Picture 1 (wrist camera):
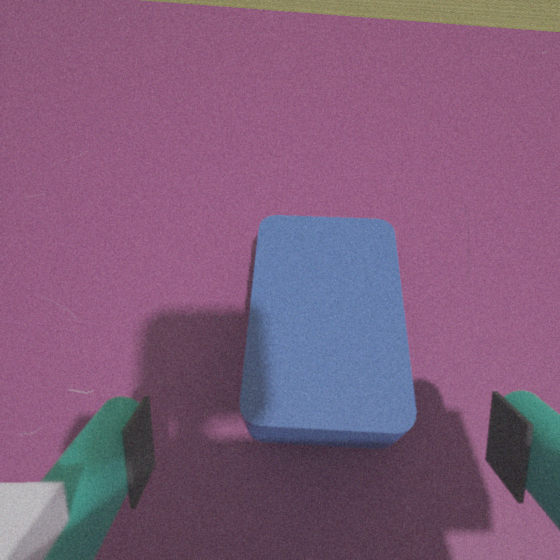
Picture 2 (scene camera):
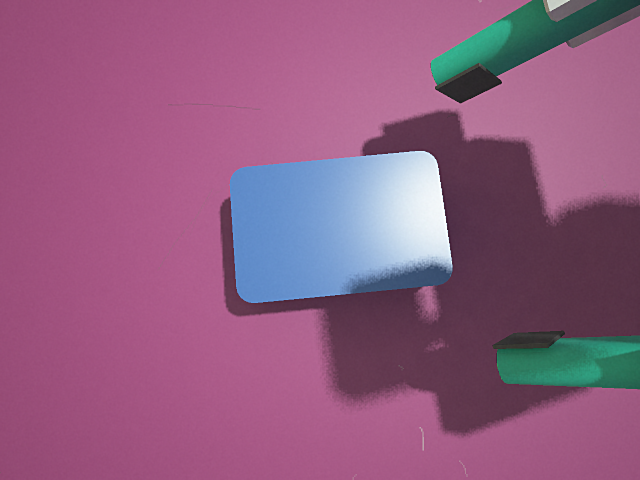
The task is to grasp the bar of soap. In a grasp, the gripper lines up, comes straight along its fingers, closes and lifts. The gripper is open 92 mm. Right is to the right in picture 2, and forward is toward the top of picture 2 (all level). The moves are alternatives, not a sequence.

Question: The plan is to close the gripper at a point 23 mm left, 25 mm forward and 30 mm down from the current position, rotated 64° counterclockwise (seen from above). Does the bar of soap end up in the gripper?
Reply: No

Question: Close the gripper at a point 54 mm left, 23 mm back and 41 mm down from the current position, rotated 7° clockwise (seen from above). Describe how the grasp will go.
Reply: A finger hits the bar of soap on the way in.

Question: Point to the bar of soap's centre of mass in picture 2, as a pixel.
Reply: (337, 230)

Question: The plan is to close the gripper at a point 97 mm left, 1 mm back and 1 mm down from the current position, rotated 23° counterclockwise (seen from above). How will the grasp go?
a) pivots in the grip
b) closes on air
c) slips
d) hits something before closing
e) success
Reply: b

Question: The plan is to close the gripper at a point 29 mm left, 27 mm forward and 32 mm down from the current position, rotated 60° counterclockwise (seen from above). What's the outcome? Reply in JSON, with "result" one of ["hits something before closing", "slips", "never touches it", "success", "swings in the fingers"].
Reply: {"result": "slips"}

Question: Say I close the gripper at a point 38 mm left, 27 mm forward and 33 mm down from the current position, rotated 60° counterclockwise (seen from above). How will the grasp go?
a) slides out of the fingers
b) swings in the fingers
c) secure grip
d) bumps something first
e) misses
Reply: a

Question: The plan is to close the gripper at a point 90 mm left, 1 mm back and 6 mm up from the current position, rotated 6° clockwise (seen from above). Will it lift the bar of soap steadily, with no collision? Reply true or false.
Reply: false

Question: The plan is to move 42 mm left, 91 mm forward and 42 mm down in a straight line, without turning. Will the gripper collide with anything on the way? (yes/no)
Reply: yes

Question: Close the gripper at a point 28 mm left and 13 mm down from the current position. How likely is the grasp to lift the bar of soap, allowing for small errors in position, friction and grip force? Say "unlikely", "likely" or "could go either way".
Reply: could go either way

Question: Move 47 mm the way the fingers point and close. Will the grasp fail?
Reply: No
